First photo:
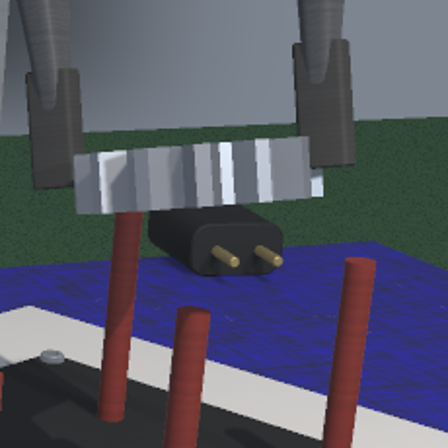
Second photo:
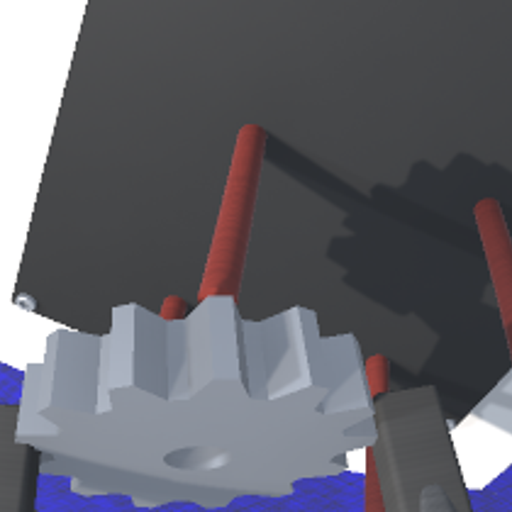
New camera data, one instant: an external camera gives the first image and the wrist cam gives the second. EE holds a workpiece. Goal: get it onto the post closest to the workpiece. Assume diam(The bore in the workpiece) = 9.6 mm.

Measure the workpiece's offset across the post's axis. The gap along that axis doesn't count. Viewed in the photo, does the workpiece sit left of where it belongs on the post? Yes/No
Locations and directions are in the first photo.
Yes
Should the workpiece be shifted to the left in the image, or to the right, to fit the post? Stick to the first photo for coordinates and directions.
It should be shifted to the right.
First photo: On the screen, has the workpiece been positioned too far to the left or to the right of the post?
It has been positioned too far to the left.
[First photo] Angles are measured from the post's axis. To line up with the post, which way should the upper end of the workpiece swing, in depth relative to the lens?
Toward the lens
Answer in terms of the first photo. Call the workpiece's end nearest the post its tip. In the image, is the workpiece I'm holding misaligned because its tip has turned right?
Yes
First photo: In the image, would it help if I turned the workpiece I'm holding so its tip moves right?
No
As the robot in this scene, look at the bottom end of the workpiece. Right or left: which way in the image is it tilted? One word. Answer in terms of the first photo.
right
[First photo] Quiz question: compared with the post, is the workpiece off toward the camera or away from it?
Toward it
